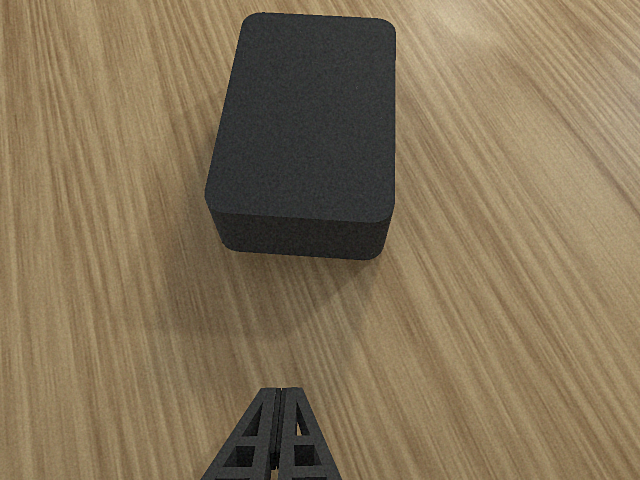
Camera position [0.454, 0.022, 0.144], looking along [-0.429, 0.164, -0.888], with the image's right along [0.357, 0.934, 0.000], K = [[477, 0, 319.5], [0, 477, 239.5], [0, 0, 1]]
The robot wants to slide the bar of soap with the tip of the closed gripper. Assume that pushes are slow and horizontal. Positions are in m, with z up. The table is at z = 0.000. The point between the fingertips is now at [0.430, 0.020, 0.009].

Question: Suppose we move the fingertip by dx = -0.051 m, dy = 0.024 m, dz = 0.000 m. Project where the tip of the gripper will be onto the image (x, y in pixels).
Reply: [300, 217]

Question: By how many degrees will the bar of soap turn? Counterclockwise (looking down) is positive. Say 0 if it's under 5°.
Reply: 0

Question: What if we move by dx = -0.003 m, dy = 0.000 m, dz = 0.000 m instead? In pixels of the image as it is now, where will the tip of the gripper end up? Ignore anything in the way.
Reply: [278, 386]

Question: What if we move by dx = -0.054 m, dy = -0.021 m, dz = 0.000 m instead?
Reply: [161, 253]

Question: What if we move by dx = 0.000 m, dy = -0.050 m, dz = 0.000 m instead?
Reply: [95, 468]
